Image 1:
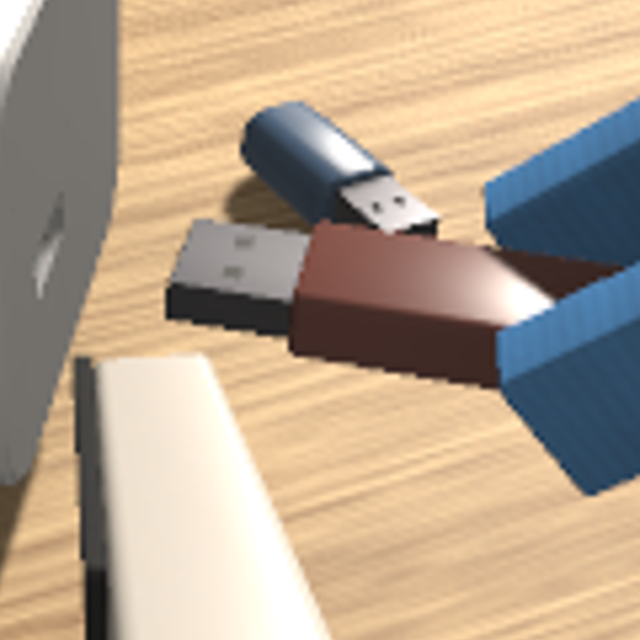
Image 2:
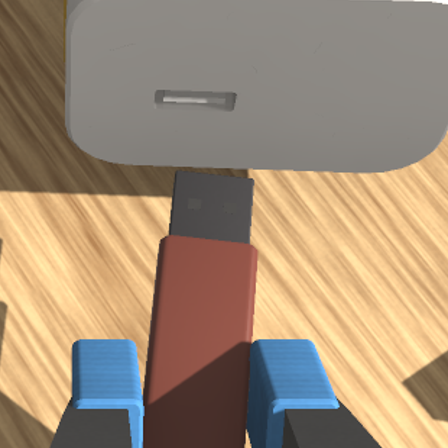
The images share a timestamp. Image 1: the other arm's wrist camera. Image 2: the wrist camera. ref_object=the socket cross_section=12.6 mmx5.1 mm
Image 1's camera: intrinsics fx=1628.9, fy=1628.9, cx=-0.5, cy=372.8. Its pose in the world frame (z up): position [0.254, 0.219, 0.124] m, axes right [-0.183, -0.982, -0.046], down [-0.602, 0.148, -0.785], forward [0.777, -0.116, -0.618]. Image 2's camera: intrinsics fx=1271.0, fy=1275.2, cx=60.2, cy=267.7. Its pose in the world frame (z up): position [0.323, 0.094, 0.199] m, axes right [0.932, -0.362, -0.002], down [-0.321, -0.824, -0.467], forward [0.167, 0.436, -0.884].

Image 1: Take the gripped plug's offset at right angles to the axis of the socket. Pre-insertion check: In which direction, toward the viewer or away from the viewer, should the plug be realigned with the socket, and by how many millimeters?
Toward the viewer, 4.6 mm
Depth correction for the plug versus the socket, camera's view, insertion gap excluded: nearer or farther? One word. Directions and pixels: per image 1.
nearer
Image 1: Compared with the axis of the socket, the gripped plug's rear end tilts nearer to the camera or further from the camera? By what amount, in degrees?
nearer, 3 degrees
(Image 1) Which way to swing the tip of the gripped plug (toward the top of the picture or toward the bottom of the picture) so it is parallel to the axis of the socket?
down
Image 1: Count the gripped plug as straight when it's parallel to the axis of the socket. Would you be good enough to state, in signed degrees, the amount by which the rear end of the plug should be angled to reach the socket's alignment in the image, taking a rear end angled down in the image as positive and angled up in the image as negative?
-4°
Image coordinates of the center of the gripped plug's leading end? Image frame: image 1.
(179, 267)
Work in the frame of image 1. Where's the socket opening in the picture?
(49, 243)
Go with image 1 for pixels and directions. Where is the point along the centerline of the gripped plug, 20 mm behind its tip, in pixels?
(385, 300)
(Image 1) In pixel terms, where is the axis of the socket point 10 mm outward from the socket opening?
(152, 253)
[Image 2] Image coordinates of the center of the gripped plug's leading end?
(213, 181)
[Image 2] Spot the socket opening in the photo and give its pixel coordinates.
(194, 100)
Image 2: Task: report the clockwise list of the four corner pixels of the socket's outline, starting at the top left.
(155, 89), (237, 92), (233, 111), (153, 108)
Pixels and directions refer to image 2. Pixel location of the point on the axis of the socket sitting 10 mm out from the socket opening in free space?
(195, 155)
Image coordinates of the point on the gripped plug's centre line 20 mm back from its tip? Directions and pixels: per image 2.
(203, 298)
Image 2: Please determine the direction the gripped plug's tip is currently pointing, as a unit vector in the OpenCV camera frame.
[0.13, -0.89, 0.45]
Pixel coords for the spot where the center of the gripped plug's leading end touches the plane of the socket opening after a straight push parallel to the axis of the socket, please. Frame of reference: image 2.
(212, 114)
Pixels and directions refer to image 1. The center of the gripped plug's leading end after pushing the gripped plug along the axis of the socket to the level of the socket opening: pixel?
(57, 255)
